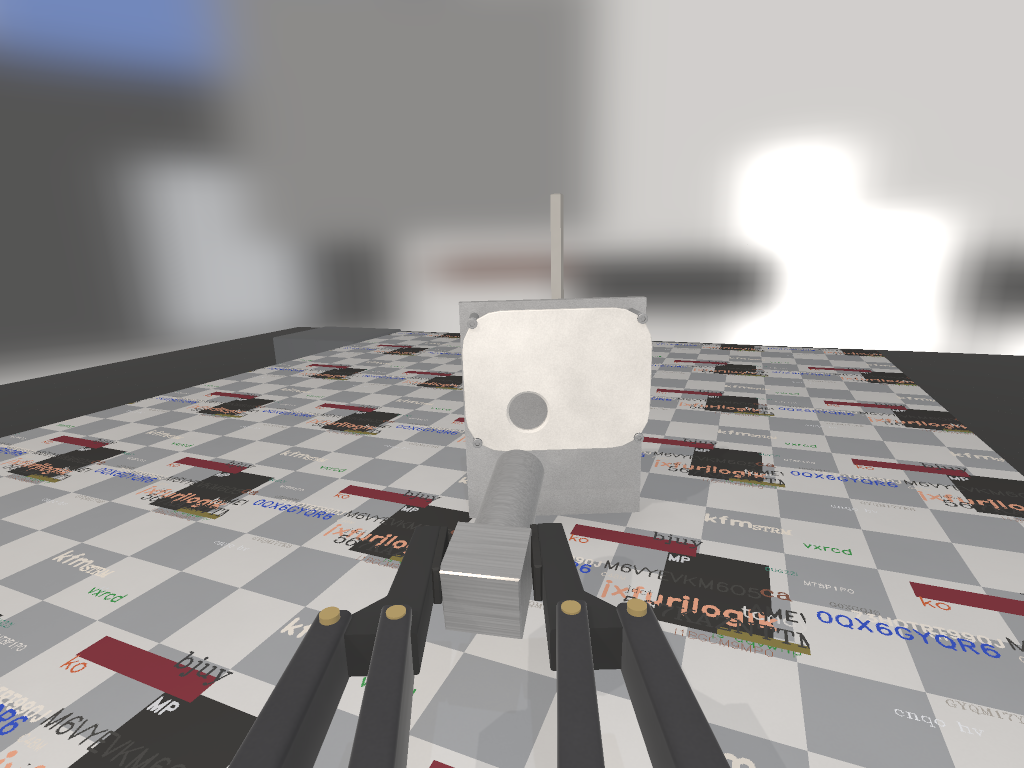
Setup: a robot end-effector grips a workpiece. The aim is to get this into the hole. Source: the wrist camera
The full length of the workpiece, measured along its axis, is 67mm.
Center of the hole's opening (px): (528, 412)
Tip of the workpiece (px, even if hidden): (520, 467)
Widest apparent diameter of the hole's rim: 39 px
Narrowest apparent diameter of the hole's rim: 37 px
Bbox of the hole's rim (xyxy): [508, 393, 547, 430]
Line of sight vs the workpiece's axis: 35°
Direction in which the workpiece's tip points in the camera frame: [0.17, -0.42, 0.89]
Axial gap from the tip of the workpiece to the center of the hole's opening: 69.3 mm
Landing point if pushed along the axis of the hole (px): (515, 413)
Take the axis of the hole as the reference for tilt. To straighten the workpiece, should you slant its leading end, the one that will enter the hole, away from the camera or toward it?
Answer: away
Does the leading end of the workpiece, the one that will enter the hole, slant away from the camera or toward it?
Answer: toward
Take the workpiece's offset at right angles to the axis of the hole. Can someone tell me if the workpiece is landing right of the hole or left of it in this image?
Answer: It's landing left of it.
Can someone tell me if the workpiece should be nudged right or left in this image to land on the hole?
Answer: It should be nudged right.
